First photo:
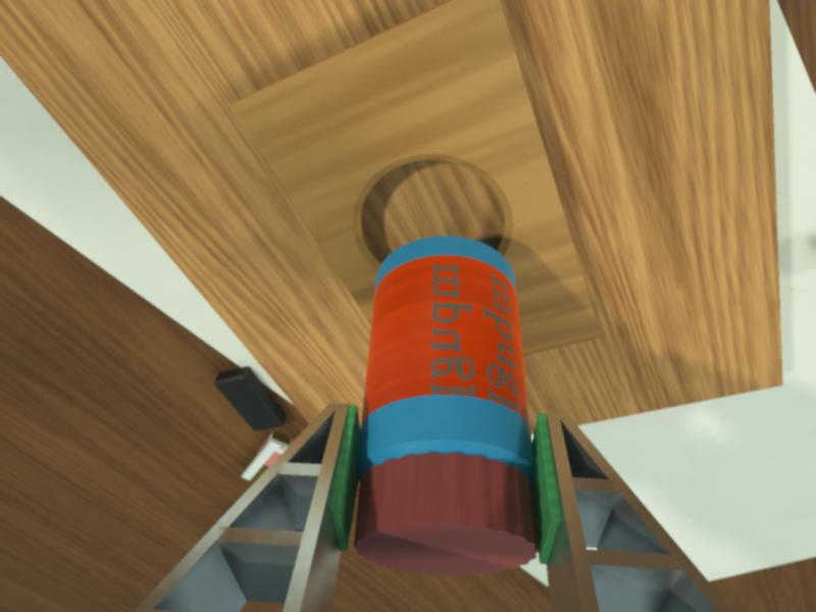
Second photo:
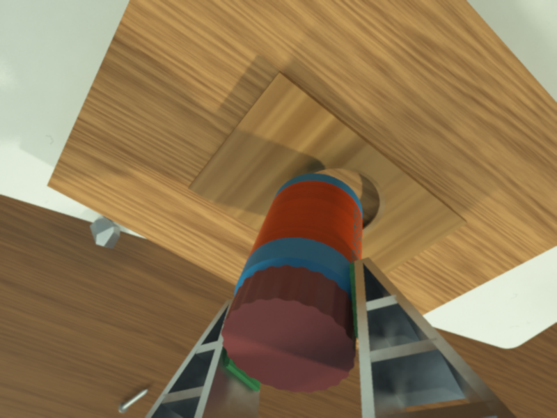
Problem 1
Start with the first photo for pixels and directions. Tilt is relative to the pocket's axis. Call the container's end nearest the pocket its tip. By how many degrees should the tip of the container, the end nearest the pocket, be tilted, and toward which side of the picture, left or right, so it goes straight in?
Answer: 2.2° to the right
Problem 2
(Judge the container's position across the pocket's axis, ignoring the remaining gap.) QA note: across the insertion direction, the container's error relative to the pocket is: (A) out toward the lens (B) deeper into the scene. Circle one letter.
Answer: B
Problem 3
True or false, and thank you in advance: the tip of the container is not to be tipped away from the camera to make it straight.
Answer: False
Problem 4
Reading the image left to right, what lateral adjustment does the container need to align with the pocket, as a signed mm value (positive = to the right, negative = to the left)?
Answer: -4.1 mm
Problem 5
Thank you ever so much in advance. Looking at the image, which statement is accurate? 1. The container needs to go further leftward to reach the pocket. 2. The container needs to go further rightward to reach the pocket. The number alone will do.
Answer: 1
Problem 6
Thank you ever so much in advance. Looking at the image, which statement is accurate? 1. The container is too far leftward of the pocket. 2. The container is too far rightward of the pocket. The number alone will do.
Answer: 2
